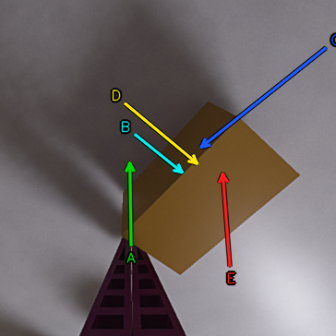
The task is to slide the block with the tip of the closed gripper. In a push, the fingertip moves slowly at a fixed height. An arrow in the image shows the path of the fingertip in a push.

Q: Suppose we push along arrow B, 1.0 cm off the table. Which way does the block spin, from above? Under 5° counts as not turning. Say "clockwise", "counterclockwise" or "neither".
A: neither
